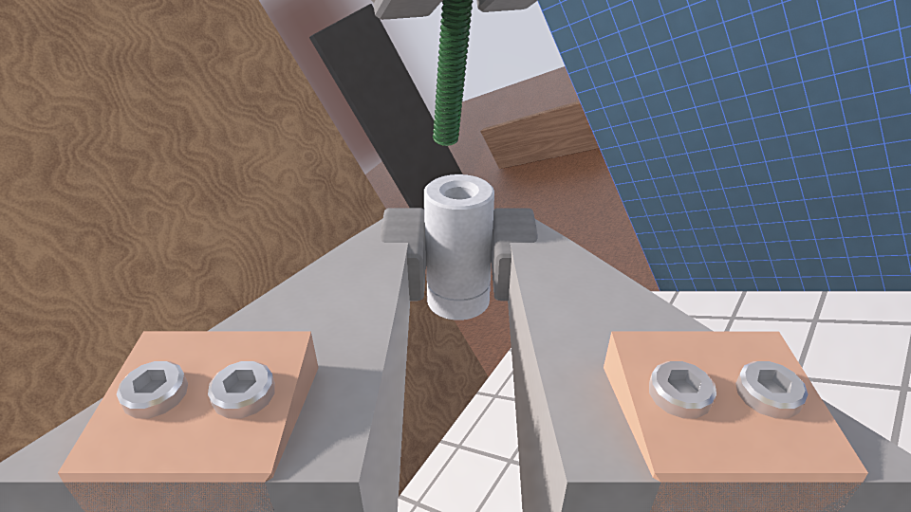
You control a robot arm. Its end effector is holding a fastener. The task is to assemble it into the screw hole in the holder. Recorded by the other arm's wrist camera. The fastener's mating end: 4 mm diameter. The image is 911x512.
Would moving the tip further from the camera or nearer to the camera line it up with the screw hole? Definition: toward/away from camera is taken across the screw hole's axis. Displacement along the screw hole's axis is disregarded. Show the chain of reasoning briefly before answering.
Tip at (445, 138), screw hole at (459, 189)
Gap along the axis ≈ 10.5 mm
Pushed straight in, it lands at (446, 199)
Its miss has a component of 9.6 px nearer to the camera
Scale that way ≈ 2.98 px/mm
Offset = 9.6 / 2.98 = 3.2 mm
=> Further
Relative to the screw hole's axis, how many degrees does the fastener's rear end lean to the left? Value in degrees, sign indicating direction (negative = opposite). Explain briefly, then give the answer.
Tip at (445, 138)
10 mm back along its center line: (450, 79)
If it were straight, that would be at (445, 72)
The difference has a component of 5.6 px to the right
At about 7.13 px/mm, that's 5.6 / 7.13 = 0.8 mm
Its rear end leans asin(0.8 / 10) = 5° that way, so its tip points to the left
=> -5
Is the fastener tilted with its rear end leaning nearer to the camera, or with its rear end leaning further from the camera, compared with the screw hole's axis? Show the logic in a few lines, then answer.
If it were straight, the fastener would be seen about 66° from end-on
It's seen about 55° from end-on
Its rear end leans 66 - 55 = 11° nearer to the camera, so its tip points further from the camera
=> Nearer
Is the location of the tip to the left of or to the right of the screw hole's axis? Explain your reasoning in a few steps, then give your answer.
Tip at (445, 138), screw hole at (459, 189)
Gap along the axis ≈ 10.5 mm
Pushed straight in, it lands at (446, 199)
Its miss has a component of 12.9 px to the left
Scale that way ≈ 6.09 px/mm
Offset = 12.9 / 6.09 = 2.1 mm
=> Left
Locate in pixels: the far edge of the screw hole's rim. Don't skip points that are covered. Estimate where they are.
(459, 182)
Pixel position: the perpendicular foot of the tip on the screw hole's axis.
(459, 130)
